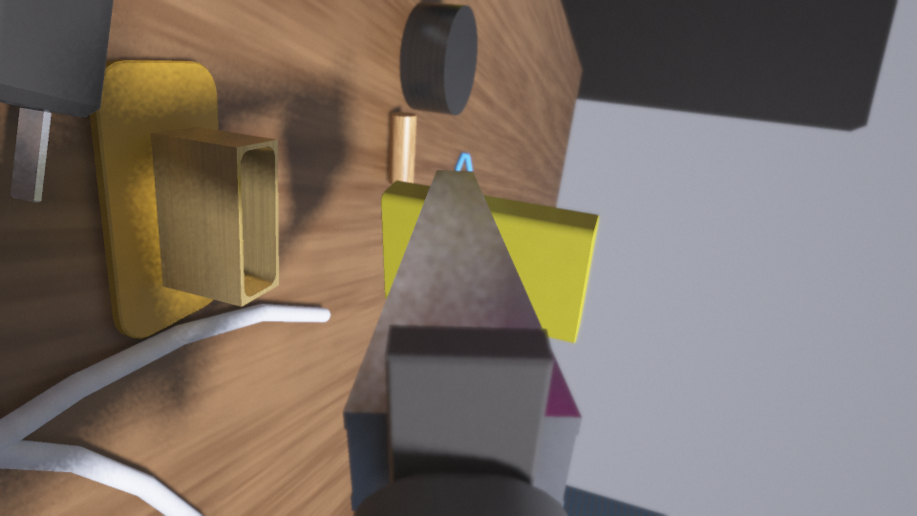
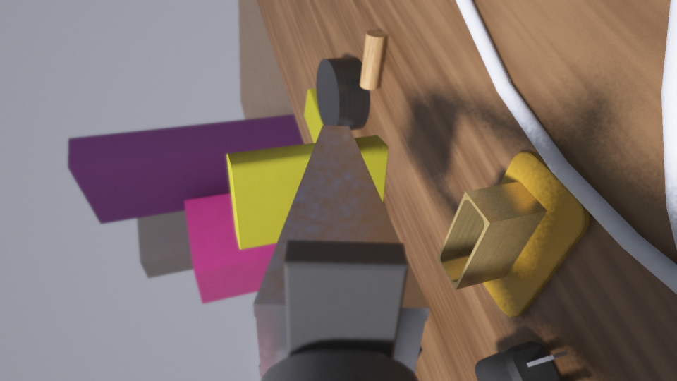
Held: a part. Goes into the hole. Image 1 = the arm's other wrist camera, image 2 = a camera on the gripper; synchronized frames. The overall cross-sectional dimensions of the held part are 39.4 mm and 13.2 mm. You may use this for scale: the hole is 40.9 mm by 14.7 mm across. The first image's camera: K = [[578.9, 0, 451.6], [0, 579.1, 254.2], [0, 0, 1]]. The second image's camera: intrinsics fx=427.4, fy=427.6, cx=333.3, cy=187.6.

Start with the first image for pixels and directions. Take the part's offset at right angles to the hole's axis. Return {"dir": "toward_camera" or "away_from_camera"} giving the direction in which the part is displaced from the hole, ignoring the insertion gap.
{"dir": "away_from_camera"}
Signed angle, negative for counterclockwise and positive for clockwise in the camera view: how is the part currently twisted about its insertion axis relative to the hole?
-12.2°
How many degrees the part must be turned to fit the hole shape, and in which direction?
12.2° clockwise
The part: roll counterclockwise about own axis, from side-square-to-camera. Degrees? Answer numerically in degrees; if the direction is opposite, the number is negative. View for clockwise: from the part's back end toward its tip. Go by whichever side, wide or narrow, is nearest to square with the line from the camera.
32.6
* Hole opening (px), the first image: (259, 222)
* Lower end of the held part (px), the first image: (391, 241)
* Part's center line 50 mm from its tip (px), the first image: (544, 272)
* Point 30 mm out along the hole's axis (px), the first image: (358, 243)
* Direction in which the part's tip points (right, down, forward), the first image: [-0.95, -0.19, 0.26]
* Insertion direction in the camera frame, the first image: [-0.94, -0.19, 0.27]
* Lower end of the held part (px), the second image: (378, 180)
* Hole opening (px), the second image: (460, 243)
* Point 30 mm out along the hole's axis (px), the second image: (395, 257)
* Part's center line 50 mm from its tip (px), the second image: (264, 198)
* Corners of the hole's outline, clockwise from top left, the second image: (466, 196), (486, 223), (455, 285), (439, 259)
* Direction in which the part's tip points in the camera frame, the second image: [0.95, -0.15, 0.29]
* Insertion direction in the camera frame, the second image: [0.94, -0.15, 0.29]
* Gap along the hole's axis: 24.9 mm
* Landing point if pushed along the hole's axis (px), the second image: (428, 172)
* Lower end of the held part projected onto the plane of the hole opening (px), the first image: (322, 227)
